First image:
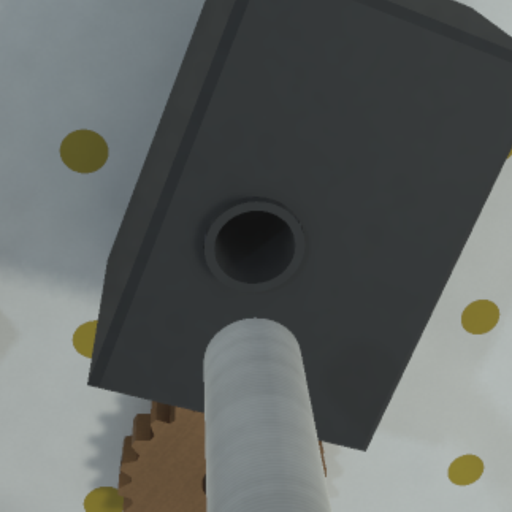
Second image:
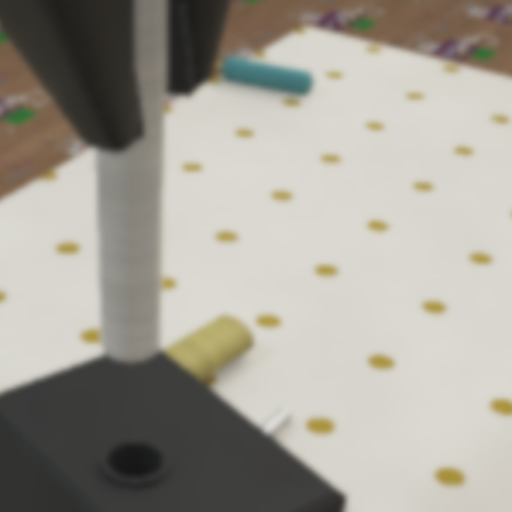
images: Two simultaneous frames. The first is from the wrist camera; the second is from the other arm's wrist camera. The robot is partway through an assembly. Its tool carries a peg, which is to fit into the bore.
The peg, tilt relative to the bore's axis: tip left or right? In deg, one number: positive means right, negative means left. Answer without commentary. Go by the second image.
0
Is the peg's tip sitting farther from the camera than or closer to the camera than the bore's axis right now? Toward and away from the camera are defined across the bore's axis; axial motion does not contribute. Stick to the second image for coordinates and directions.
Closer
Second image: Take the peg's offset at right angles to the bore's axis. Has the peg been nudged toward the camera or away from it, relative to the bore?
Toward it
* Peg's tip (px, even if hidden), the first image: (252, 357)
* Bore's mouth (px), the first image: (255, 247)
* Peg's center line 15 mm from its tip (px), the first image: (261, 438)
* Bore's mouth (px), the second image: (135, 459)
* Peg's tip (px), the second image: (130, 346)
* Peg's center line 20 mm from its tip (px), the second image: (130, 243)
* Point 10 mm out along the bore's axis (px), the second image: (135, 418)
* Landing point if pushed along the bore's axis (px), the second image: (130, 466)
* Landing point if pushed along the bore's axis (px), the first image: (239, 251)
